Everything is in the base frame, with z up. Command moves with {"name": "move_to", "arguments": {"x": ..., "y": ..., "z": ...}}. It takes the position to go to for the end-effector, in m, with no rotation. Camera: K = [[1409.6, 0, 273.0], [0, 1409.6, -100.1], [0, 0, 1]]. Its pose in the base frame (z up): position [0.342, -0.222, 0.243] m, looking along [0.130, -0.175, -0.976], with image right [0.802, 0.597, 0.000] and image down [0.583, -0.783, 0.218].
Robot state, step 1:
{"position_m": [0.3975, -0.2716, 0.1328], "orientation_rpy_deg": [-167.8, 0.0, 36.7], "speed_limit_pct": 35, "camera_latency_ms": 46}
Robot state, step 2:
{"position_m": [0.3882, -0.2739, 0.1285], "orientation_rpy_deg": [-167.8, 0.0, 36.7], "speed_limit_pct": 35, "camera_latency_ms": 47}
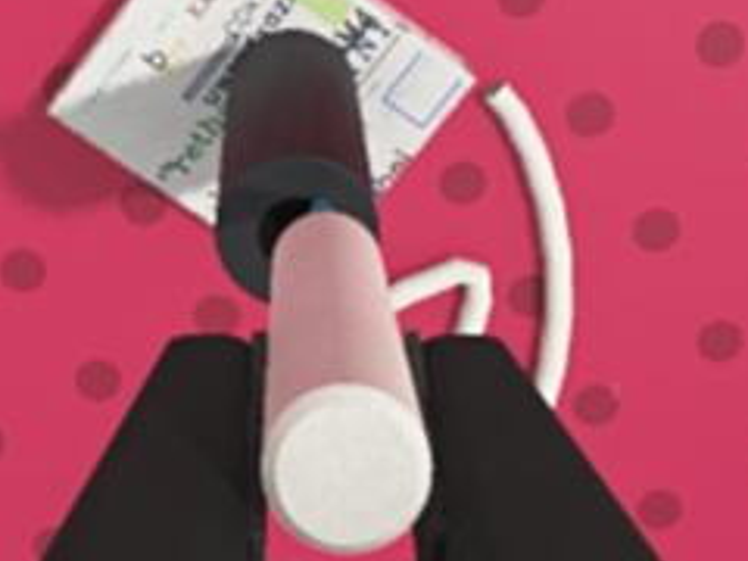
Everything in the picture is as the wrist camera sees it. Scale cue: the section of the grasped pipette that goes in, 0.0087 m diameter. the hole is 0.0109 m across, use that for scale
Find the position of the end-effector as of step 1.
[0.3975, -0.2716, 0.1328]

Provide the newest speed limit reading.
35%

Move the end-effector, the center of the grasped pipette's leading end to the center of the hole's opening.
{"name": "move_to", "arguments": {"x": 0.3888, "y": -0.2799, "z": 0.1265}}

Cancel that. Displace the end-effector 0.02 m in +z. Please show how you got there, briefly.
Now at [0.3882, -0.2739, 0.1285]
Move by [0.0000, 0.0000, 0.0200]
x: 0.3882 + 0.0000 = 0.3882
y: -0.2739 + 0.0000 = -0.2739
z: 0.1285 + 0.0200 = 0.1485
Answer: {"name": "move_to", "arguments": {"x": 0.3882, "y": -0.2739, "z": 0.1485}}
